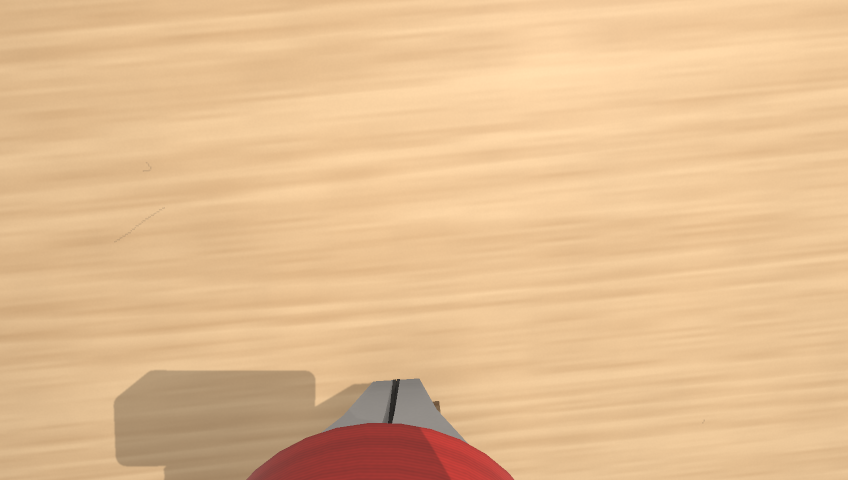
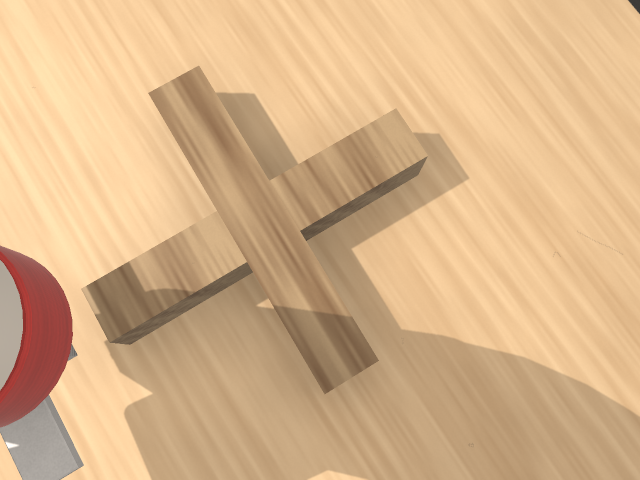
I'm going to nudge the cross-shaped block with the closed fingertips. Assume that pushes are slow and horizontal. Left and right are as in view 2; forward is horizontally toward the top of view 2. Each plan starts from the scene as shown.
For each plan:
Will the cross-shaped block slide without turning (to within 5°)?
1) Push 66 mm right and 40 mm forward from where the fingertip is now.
Yes
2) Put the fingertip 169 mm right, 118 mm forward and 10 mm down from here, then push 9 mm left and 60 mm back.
No
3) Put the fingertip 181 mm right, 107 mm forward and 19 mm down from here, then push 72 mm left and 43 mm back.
Yes
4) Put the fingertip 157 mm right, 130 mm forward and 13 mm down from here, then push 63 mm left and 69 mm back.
No
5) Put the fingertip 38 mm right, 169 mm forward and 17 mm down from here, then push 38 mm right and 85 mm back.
Yes
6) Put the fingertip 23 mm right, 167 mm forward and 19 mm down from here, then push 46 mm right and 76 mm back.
Yes
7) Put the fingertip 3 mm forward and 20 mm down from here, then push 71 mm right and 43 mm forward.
Yes
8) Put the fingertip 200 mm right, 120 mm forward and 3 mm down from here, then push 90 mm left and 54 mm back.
Yes
